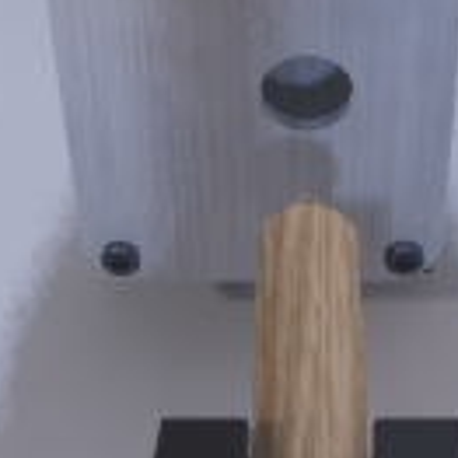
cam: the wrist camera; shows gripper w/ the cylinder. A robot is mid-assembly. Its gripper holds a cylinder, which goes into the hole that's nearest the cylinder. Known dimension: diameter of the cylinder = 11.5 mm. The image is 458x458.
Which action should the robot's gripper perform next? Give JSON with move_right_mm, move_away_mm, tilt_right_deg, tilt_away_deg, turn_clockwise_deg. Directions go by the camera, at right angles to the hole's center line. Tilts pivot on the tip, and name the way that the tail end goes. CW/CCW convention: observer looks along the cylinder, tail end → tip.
{"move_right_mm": 0.0, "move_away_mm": 0.1, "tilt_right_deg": 0, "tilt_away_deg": 0, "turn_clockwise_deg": 0}
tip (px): x=307, y=202
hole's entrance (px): x=306, y=93
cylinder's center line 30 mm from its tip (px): x=309, y=395
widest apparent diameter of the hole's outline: 94 px
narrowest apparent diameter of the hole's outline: 75 px
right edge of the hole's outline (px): x=353, y=93
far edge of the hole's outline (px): x=306, y=130
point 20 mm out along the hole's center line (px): x=306, y=194
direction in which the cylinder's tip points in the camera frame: [-0.01, -0.67, 0.74]
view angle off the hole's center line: 37°
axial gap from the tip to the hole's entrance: 21 mm
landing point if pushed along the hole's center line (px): x=306, y=93
